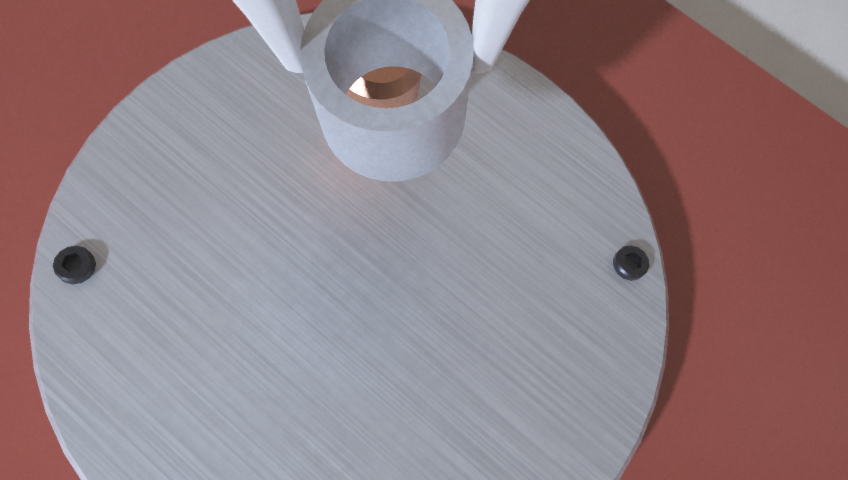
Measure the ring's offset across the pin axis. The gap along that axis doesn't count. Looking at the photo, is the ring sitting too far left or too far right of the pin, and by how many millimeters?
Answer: Too far right, 3.4 mm

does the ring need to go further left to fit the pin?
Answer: yes

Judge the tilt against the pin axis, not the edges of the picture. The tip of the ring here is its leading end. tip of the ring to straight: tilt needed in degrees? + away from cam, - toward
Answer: -8°

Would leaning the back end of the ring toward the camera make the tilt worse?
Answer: Yes

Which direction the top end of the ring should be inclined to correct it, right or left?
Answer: It should be inclined to the right.

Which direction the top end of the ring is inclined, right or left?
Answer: It is inclined to the left.

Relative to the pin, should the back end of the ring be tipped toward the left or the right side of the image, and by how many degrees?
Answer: Toward the right side, 6 degrees

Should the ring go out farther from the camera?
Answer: Yes
